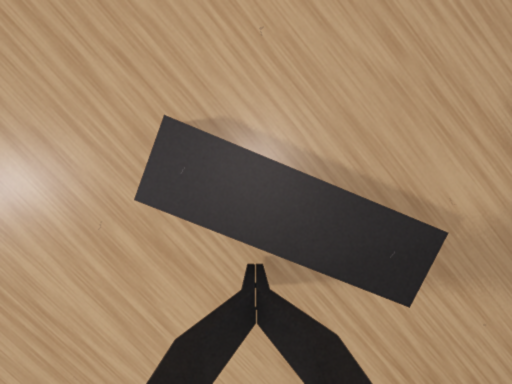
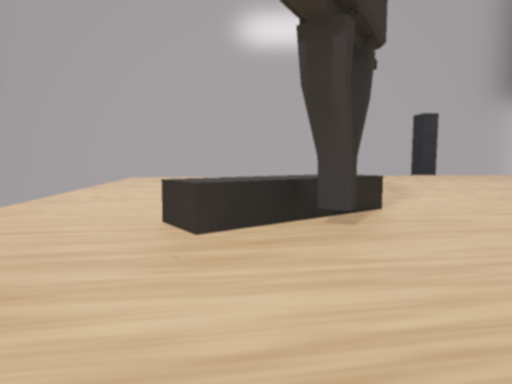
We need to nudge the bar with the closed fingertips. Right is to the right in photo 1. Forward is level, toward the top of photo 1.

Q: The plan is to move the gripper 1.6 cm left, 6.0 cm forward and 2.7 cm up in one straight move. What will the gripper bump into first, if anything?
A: The bar
